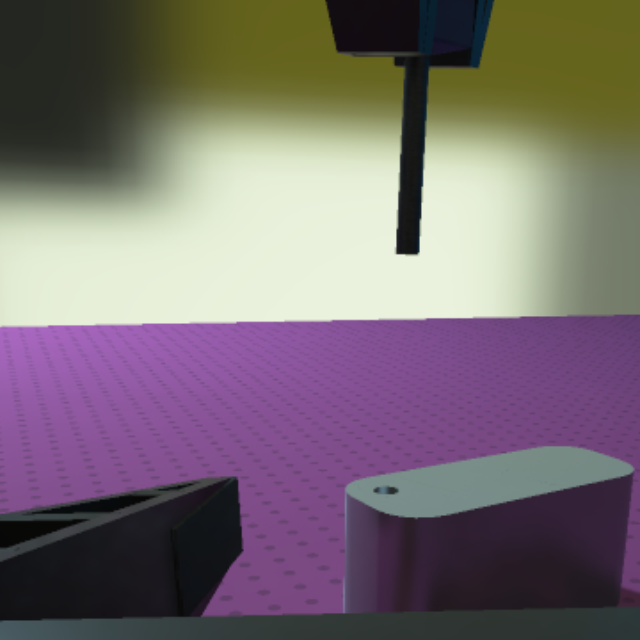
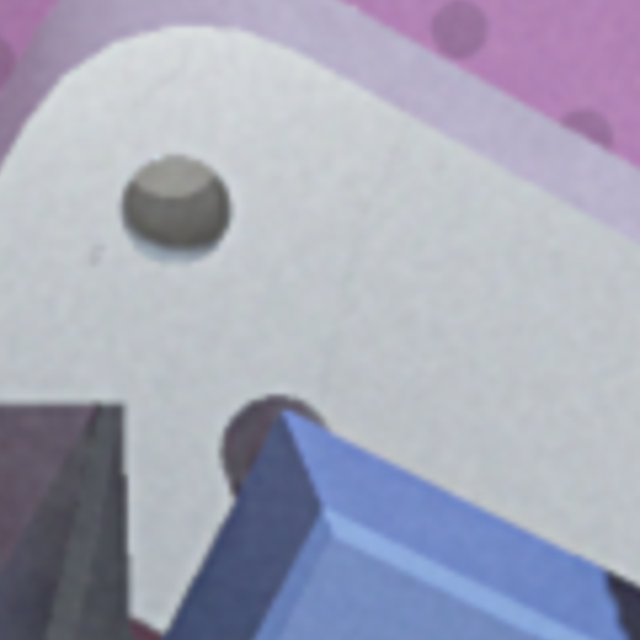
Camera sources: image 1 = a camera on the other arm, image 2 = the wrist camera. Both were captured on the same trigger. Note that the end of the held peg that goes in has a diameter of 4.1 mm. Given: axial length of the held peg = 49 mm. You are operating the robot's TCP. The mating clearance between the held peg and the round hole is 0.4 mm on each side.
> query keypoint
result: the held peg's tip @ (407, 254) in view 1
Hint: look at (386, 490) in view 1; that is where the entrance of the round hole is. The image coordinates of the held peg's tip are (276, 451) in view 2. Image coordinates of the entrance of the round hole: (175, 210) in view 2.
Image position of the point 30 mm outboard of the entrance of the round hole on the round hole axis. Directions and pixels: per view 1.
(390, 331)
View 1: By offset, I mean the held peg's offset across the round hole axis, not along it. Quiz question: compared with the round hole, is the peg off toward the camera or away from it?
Away from it
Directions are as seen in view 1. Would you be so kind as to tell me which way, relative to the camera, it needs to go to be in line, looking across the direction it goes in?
Toward the camera
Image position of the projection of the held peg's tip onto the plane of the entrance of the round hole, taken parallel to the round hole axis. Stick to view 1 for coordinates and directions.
(400, 487)
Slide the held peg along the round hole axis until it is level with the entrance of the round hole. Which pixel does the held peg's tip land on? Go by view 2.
(249, 243)
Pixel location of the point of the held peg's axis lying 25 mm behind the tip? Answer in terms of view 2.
(342, 614)
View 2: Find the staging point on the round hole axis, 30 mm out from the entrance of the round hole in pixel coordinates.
(183, 340)
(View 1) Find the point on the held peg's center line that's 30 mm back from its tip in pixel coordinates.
(416, 72)
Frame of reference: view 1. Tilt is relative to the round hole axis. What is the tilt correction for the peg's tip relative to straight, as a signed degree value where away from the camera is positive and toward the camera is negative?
+3°
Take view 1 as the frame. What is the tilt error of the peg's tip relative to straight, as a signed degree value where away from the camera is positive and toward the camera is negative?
-3°
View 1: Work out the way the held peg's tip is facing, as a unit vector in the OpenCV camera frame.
[-0.07, 0.97, 0.25]
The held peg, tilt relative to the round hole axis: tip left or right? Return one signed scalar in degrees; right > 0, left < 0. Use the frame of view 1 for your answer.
-1
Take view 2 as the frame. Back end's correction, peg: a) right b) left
b
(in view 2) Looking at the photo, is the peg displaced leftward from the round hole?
No
